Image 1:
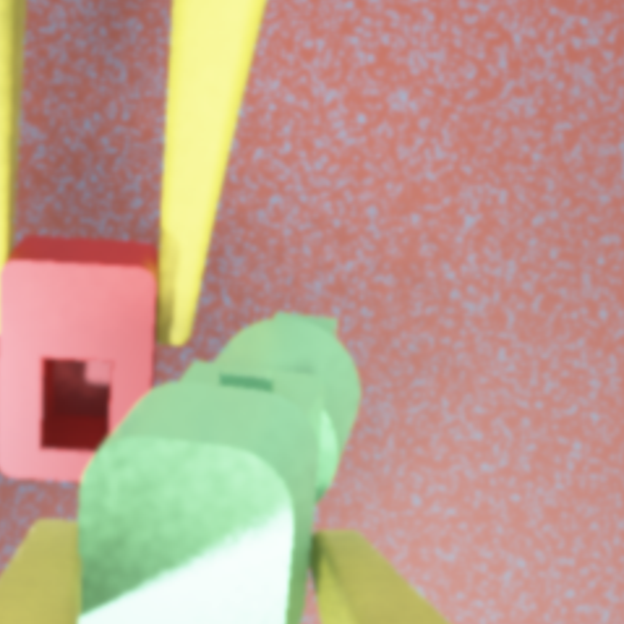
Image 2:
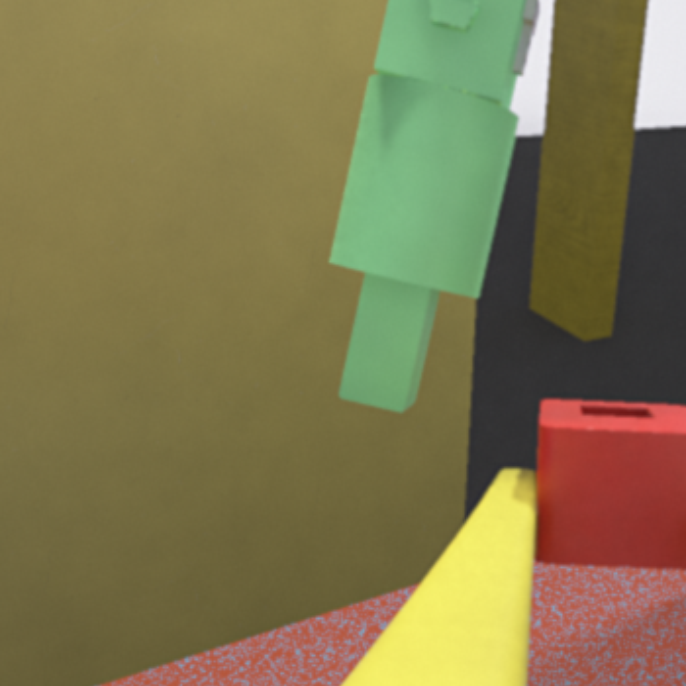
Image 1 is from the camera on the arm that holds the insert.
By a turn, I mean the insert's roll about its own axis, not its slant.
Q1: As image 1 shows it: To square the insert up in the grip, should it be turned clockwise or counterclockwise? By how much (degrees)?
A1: 0°

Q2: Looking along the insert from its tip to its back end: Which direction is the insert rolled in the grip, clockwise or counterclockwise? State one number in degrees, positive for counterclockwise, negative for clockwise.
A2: 0
